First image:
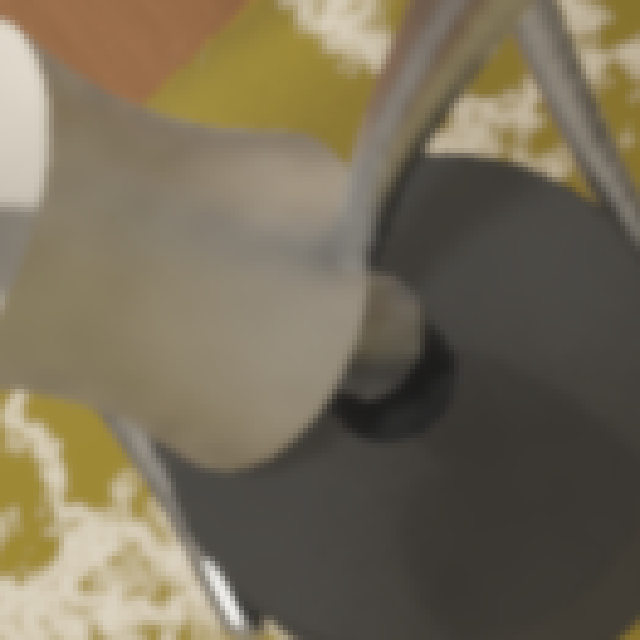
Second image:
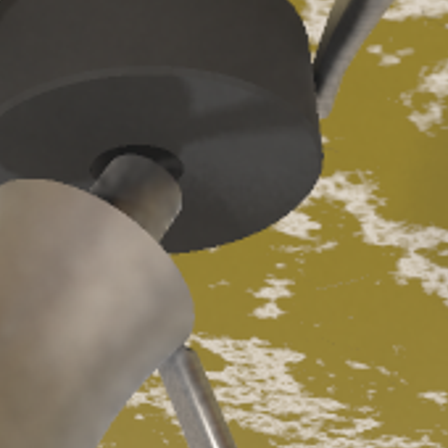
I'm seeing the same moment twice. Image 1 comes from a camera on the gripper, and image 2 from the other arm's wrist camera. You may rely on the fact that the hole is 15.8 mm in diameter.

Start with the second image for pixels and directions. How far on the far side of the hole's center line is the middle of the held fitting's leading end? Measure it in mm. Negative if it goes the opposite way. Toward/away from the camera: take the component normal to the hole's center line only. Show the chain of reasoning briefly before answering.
The second image: tip at [146, 185], hole at [136, 170]
The first image: tip at [381, 338], hole at [389, 377]
Let g be the gap along the axis, d the offset away from the second image's camera, and s the offset to the right in the second image
s ≈ 1.5 mm
In the second image it looks 2.5 mm out along the axis: 0.85 g + 0.52 d = 2.5
In the first image it looks 4.1 mm out along the axis: 0.42 g - 0.9 d - 0.09 s = 4.1
Solving: g = 4.5 mm, d = -2.6 mm
Answer: -2.6
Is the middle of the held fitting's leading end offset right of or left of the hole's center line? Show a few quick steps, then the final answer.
Tip at [146, 185], hole at [136, 170]
Gap along the axis ≈ 4.5 mm
Pushed straight in, it lands at [145, 161]
Its miss has a component of 8.8 px right
Scale that way ≈ 5.99 px/mm
Offset = 8.8 / 5.99 = 1.5 mm
Answer: right
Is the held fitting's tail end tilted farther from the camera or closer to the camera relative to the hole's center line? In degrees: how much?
12 deg closer
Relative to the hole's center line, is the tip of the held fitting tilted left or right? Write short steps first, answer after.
Tip at [146, 185]
30 mm back along its center line: [50, 319]
If it were straight, that would be at [149, 360]
The difference has a component of 97.7 px left
At about 6.81 px/mm, that's 97.7 / 6.81 = 14.3 mm
Its tail end leans asin(14.3 / 30) = 28° that way, so its tip points right
Answer: right
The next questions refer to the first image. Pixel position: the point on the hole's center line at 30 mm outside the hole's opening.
[317, 276]
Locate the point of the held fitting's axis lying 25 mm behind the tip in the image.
[213, 287]
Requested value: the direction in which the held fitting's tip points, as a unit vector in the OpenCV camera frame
[0.79, 0.25, 0.56]
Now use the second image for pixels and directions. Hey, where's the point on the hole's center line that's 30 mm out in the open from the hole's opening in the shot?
[139, 338]
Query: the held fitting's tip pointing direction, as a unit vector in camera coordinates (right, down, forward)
[0.47, -0.61, 0.64]
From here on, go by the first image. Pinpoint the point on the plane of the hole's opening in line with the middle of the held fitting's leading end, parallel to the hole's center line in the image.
[390, 352]
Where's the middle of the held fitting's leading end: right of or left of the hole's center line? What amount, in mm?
0.3 mm right
